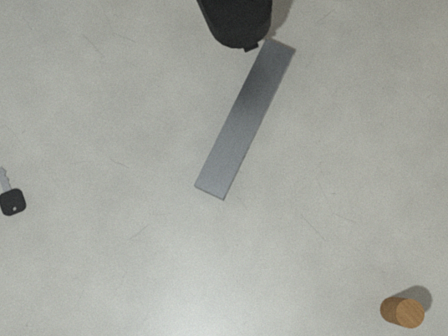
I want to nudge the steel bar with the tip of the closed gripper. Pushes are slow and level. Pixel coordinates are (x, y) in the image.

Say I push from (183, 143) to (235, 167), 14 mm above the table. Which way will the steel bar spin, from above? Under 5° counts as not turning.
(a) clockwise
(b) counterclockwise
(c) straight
b
